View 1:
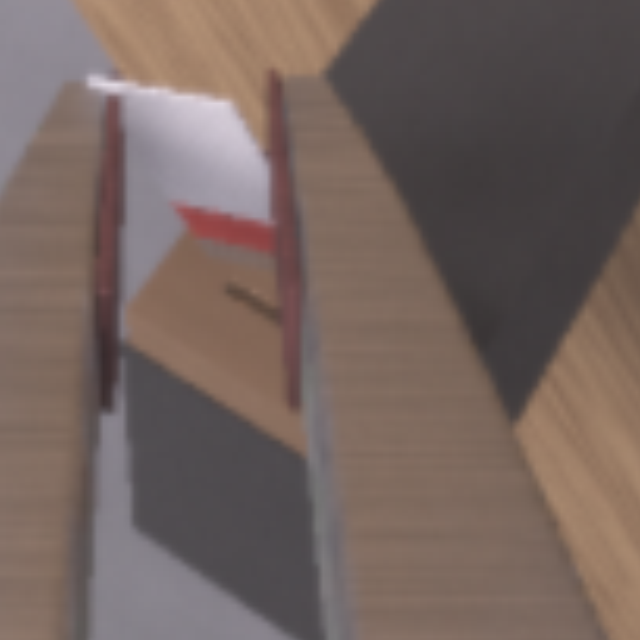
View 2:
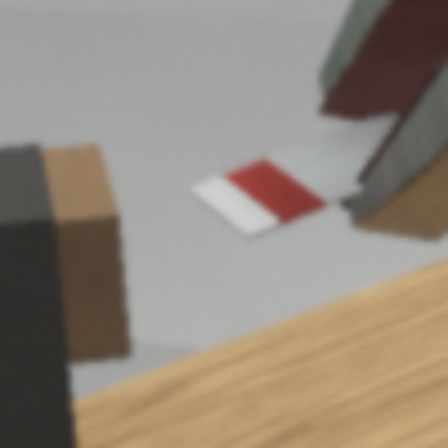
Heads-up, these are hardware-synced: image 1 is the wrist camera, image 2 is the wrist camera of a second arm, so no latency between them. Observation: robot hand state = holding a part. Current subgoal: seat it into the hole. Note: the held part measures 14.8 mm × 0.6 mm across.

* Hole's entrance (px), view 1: (294, 324)
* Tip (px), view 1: (276, 269)
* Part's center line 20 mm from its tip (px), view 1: (200, 155)
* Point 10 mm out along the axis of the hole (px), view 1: (296, 269)
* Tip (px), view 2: (218, 214)
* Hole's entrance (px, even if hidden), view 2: (115, 245)
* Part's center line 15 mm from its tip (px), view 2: (334, 165)
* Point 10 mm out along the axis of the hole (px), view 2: (204, 236)
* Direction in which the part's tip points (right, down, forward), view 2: [-0.88, 0.38, -0.30]
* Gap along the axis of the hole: 11.9 mm
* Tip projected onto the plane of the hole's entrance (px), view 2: (112, 225)
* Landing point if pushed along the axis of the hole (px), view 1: (274, 335)

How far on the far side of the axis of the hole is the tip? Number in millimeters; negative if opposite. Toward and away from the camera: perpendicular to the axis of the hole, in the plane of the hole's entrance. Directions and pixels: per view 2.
0.4

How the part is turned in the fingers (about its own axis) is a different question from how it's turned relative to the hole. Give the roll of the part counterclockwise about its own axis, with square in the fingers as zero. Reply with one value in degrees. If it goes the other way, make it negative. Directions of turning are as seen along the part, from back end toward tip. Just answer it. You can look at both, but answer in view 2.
-25

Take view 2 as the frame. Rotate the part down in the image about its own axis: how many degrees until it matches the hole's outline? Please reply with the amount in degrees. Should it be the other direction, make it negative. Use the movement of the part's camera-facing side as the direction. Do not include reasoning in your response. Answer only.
-9

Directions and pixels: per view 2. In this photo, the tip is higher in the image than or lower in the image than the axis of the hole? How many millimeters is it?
2.3 mm higher

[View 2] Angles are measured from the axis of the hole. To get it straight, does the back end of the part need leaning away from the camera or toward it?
Toward the camera

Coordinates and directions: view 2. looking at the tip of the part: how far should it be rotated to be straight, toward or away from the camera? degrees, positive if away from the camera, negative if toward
+13°
